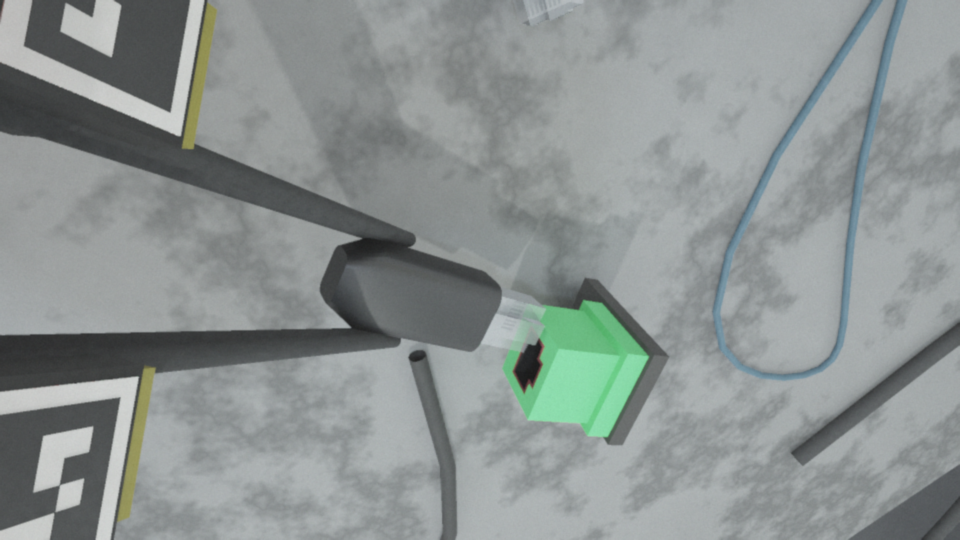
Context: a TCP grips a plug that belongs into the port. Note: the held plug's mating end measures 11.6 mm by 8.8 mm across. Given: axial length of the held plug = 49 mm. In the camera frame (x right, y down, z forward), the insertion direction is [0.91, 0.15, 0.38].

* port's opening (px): (527, 359)
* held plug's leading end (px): (528, 324)
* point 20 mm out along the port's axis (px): (448, 351)
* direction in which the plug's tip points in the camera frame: [0.78, 0.24, 0.57]
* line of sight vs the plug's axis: 48.6°
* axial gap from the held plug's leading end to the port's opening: 2 mm
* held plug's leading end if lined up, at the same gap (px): (521, 358)
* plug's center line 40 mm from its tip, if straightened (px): (357, 301)
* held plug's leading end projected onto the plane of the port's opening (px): (534, 324)
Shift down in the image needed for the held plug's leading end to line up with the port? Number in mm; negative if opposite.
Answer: 8
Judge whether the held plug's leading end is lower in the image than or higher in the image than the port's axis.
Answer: higher
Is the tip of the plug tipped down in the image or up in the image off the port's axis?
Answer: down
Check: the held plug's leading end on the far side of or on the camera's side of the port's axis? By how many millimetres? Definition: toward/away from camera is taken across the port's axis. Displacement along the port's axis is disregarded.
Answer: camera's side, 1 mm
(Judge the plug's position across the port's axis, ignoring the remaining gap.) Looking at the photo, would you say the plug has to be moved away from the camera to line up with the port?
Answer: Yes
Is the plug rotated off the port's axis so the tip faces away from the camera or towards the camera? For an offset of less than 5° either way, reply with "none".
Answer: away
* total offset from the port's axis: 8 mm
